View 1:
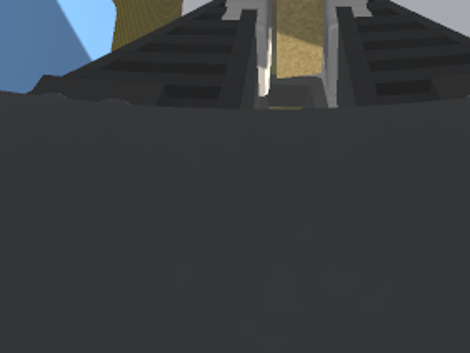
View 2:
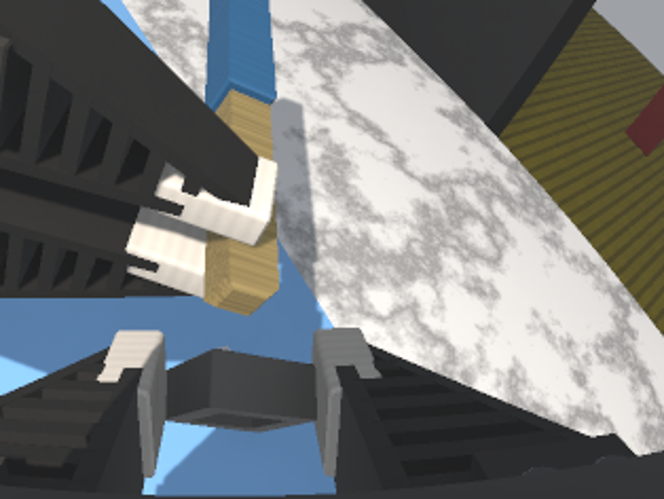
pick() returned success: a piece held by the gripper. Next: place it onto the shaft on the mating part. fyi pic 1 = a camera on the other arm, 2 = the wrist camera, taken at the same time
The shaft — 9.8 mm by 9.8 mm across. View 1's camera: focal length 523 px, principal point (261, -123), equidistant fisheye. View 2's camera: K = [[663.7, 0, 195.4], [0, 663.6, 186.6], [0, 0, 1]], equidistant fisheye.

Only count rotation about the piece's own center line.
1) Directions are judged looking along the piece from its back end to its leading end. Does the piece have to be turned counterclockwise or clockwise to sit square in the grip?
counterclockwise
